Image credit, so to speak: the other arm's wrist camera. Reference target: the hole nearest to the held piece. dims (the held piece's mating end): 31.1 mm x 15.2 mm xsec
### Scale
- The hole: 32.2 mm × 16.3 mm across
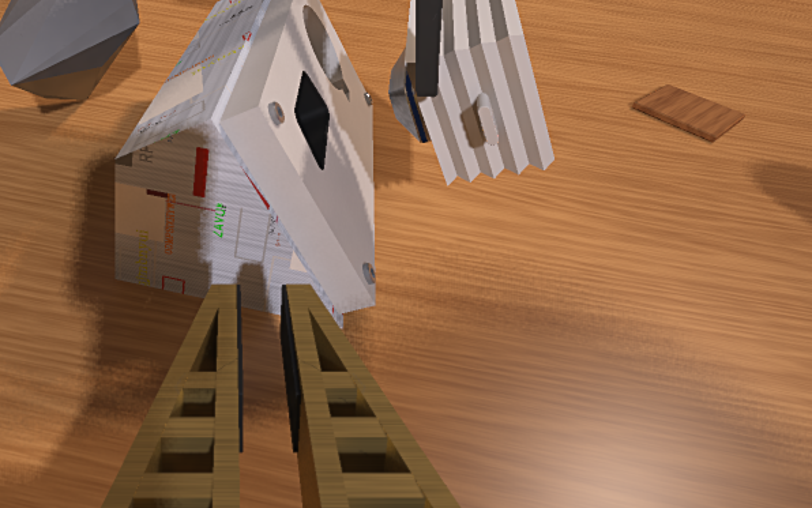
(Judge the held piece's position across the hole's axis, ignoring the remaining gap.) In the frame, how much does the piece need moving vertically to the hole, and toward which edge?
2.2 mm, toward the top edge
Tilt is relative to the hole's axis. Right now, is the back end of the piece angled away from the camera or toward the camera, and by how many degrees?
Toward the camera, 3 degrees
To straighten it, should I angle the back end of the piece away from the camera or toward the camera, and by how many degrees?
Away from the camera, 3 degrees
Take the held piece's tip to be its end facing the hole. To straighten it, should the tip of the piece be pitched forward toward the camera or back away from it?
The tip should be pitched forward toward the camera.
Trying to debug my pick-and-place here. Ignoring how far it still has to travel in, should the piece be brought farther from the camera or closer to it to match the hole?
Closer
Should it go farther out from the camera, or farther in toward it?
Farther in toward the camera, 3.3 mm.
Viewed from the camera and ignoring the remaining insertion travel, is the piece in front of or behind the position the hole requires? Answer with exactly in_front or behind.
behind
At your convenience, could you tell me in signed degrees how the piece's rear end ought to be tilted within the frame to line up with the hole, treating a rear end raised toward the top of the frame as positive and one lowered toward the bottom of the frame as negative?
+8°
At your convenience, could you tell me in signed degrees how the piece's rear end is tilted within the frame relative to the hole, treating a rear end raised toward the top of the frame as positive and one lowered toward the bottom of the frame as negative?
-8°
